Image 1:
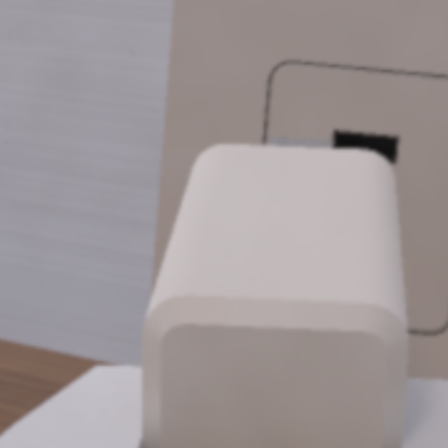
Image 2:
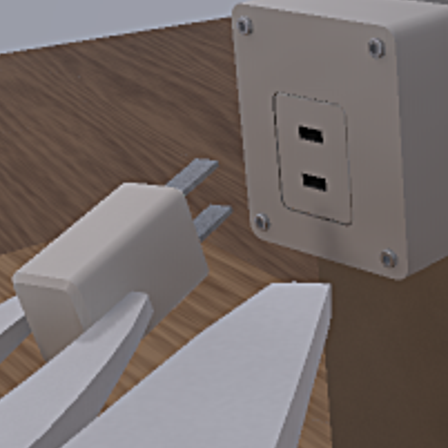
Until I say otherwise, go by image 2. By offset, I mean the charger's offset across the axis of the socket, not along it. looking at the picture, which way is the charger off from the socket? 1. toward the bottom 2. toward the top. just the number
2
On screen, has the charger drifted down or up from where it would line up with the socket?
Up
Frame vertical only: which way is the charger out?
Toward the top
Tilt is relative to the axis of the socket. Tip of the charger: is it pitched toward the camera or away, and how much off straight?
Away, 5°
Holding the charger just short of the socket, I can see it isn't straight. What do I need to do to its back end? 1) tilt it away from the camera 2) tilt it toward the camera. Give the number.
1
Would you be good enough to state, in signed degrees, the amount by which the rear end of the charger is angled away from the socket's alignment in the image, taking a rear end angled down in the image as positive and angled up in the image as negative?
+16°
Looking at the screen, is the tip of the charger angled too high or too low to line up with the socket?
Too high
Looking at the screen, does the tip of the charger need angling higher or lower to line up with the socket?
Lower
